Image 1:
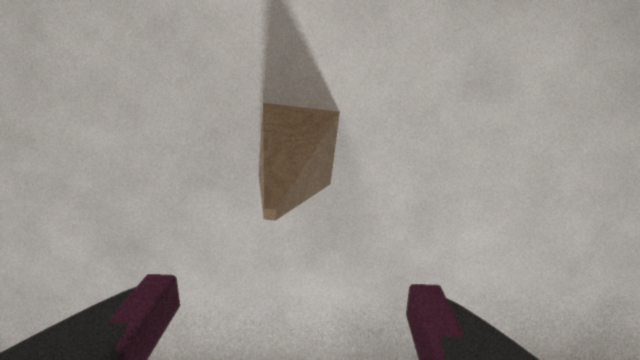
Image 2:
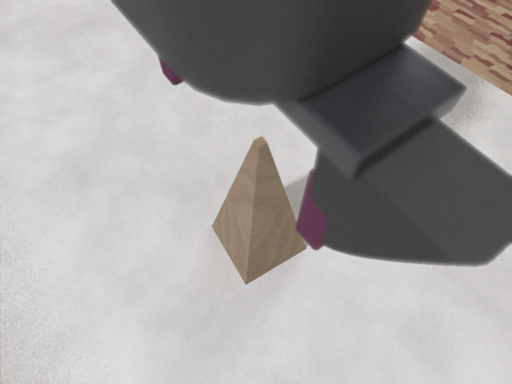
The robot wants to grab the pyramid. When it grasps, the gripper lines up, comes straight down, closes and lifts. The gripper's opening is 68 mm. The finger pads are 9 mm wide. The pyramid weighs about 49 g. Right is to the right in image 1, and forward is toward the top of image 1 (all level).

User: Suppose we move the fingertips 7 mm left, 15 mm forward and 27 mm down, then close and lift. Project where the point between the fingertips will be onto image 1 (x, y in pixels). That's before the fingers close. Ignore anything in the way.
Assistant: (279, 211)

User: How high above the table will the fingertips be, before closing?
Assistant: 100 mm

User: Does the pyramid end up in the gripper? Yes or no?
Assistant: Yes
